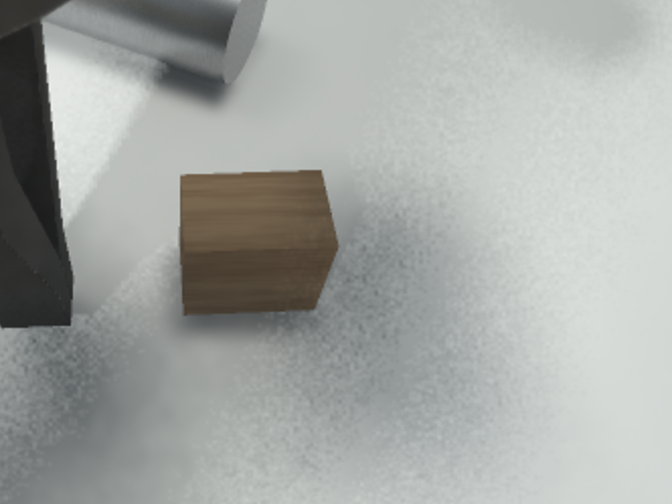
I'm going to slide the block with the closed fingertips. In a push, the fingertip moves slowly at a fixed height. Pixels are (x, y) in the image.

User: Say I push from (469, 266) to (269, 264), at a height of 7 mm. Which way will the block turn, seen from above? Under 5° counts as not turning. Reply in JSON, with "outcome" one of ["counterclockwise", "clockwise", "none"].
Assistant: {"outcome": "none"}

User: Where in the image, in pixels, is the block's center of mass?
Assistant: (250, 245)

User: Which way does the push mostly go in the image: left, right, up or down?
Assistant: left
